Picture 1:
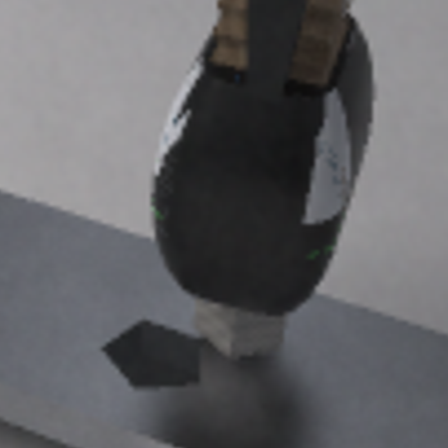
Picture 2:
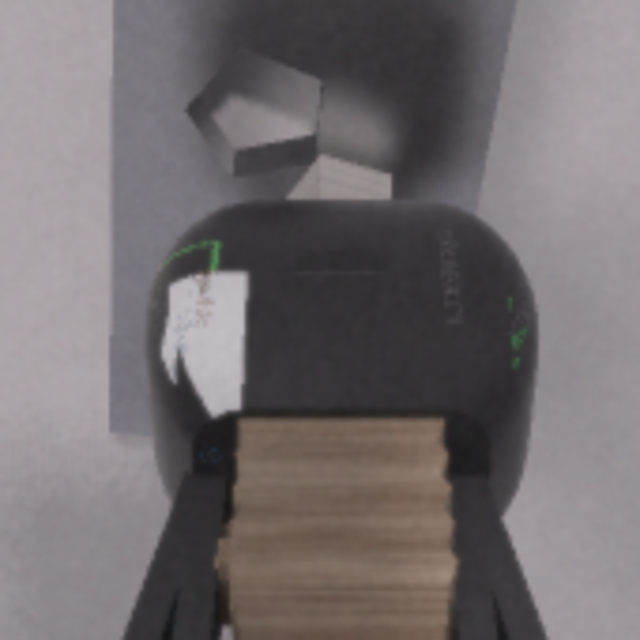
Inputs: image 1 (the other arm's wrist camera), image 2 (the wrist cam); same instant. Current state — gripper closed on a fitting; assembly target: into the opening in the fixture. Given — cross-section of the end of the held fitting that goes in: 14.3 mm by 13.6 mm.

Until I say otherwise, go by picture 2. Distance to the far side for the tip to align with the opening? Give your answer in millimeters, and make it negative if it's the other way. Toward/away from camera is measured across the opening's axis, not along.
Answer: -10.5
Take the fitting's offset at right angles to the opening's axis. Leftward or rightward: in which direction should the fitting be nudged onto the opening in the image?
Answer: Leftward
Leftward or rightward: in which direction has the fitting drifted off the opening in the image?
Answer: Rightward
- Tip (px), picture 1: x=239, y=330
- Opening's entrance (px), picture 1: x=156, y=355
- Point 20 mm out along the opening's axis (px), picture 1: x=168, y=254
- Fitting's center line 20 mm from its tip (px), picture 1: x=254, y=229
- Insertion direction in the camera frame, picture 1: [-0.04, 0.88, 0.47]
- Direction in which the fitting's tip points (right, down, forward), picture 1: [-0.04, 0.88, 0.47]
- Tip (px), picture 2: x=340, y=204
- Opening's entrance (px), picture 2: x=259, y=117
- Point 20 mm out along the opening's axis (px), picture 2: x=252, y=202
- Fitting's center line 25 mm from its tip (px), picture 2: x=340, y=319
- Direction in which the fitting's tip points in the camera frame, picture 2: [0.00, -0.66, 0.75]
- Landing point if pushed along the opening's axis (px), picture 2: x=340, y=199
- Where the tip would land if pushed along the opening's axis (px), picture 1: x=239, y=336
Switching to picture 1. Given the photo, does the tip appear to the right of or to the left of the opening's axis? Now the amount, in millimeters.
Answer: 12.4 mm right
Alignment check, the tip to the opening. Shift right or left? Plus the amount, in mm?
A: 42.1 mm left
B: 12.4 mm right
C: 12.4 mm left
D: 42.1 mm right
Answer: C
